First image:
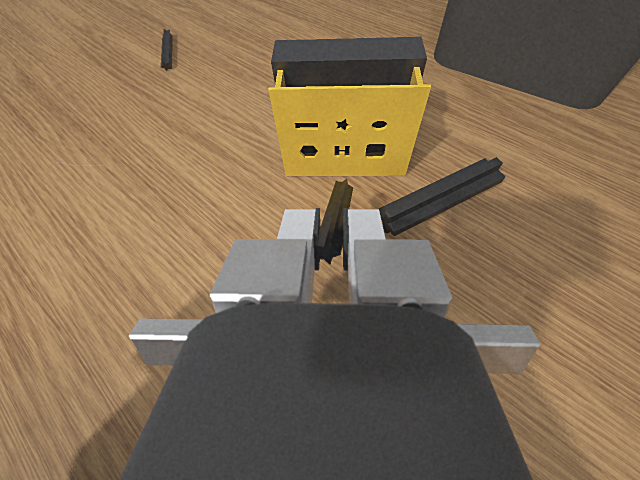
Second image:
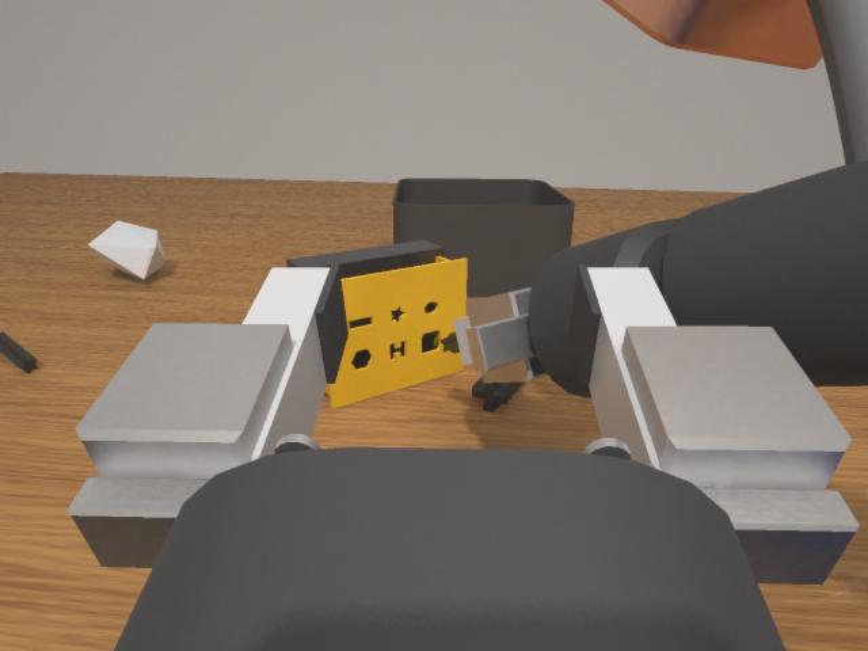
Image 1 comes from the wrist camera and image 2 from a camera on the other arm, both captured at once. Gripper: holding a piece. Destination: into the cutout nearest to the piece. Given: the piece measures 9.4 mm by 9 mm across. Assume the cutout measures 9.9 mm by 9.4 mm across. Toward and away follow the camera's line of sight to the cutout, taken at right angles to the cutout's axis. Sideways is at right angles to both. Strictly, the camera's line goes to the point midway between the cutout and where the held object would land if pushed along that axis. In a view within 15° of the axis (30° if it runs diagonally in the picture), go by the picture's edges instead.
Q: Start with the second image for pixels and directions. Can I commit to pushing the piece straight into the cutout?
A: No. Swing the piece's tail end 18.6 degrees down in the image and 23.3 degrees away from the camera, pivoting on its leading end. Then slide it straight in.
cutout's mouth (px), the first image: (342, 126)
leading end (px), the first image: (343, 186)
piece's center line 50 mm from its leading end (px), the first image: (330, 237)
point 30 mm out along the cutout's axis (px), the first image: (343, 164)
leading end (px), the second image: (448, 344)
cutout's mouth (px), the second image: (397, 315)
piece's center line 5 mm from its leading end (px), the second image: (453, 343)
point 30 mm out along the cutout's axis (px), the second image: (430, 333)
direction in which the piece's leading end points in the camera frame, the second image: [-0.41, 0.16, 0.90]
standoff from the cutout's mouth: 45 mm
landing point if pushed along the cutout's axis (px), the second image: (397, 315)
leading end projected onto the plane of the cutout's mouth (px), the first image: (342, 126)
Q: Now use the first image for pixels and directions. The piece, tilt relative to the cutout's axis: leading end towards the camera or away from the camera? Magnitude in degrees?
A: away, 29.0 degrees
